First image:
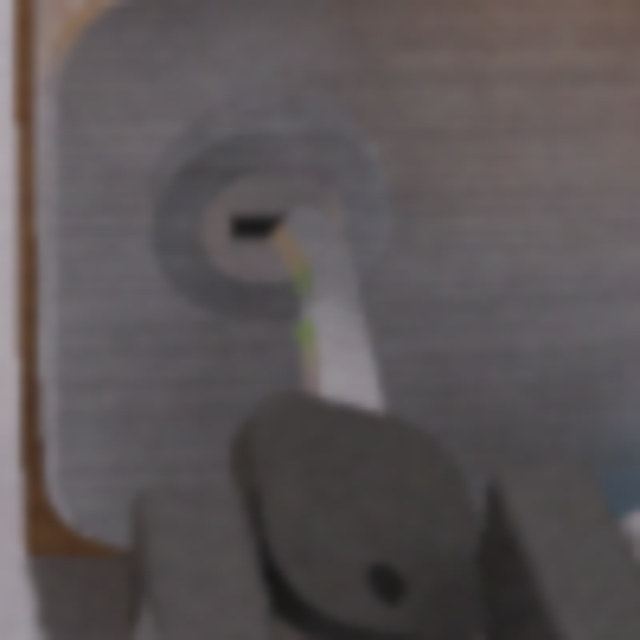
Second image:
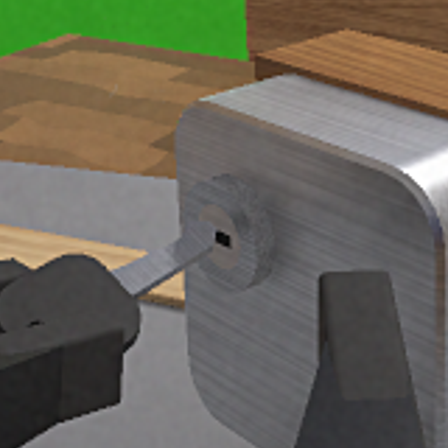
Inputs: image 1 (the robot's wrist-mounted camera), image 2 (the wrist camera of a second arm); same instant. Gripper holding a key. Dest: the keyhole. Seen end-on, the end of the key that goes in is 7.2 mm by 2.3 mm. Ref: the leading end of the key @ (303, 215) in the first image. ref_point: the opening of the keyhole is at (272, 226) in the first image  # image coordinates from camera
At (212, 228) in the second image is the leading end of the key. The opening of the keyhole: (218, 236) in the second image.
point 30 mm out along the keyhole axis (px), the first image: (322, 451)
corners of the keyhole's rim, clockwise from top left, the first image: (231, 215), (315, 213), (312, 237), (229, 240)
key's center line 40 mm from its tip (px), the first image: (375, 593)
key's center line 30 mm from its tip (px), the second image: (85, 306)
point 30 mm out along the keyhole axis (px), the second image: (88, 287)
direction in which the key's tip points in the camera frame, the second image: [0.73, -0.37, 0.57]
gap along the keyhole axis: 3.0 mm
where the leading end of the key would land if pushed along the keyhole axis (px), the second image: (224, 223)
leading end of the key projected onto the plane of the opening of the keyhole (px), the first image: (298, 196)
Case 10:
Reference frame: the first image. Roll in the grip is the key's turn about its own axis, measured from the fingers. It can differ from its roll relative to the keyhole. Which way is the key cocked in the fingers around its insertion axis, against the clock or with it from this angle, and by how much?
With the clock, 27°
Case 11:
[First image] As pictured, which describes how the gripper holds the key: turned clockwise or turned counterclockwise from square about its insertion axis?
It's held turned clockwise from square.
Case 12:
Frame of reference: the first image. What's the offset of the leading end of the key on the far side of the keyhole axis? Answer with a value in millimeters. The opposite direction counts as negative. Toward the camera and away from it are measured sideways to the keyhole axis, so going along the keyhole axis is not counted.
-2.8
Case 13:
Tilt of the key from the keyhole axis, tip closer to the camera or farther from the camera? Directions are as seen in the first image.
closer
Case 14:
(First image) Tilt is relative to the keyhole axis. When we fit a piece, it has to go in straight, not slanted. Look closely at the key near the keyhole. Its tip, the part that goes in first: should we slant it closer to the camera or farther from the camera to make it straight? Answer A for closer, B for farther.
B
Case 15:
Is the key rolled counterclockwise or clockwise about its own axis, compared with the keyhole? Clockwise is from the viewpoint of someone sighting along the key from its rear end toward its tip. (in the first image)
clockwise
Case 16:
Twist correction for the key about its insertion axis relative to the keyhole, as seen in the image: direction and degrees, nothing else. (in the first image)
counterclockwise 27°
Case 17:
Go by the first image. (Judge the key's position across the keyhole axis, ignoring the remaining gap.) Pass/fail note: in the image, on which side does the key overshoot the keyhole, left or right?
Right
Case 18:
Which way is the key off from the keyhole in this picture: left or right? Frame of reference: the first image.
right
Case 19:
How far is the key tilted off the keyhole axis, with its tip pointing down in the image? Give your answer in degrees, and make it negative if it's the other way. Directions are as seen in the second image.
-9
